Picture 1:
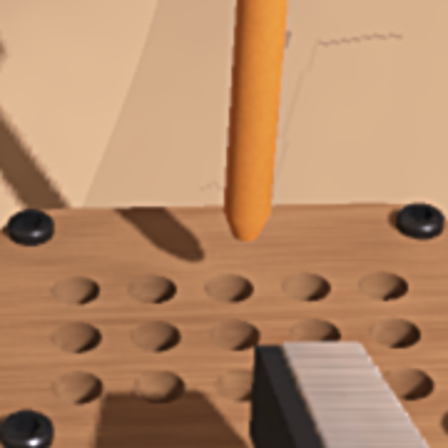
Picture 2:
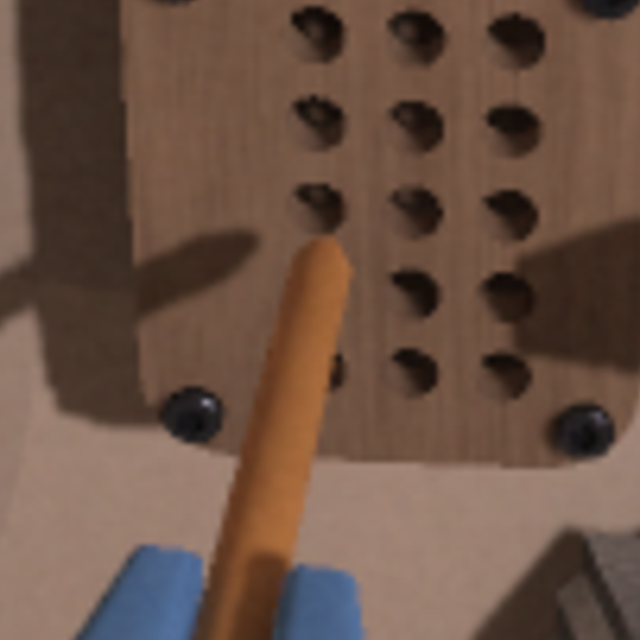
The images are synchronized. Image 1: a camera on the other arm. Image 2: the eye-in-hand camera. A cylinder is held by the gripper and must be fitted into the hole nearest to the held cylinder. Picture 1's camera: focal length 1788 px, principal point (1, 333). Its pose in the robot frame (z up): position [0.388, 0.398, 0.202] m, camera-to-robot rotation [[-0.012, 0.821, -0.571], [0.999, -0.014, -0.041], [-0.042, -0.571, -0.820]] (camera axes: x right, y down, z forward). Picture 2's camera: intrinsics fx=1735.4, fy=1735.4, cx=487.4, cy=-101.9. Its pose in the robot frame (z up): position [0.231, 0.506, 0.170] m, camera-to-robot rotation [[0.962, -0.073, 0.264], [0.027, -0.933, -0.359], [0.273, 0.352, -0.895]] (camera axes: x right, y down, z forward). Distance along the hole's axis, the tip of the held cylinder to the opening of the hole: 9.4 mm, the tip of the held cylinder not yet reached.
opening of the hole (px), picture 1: (229, 288)
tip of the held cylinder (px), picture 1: (245, 234)
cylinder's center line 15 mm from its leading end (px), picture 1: (253, 123)
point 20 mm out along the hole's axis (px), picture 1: (236, 148)
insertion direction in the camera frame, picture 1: [0.04, 0.79, 0.61]
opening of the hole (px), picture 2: (316, 209)
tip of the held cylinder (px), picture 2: (324, 250)
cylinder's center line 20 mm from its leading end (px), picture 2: (294, 382)
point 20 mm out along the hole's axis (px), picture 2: (288, 330)
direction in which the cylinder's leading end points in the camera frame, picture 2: [0.04, -0.35, 0.94]
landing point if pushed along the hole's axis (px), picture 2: (336, 197)
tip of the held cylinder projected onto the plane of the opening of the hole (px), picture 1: (241, 297)
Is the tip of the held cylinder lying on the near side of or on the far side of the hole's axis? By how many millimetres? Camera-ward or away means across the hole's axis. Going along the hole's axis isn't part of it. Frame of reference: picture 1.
1.8 mm to the near side
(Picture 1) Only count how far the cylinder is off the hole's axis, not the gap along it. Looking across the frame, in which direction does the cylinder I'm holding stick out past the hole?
To the right.
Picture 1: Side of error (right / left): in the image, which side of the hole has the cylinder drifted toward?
Right
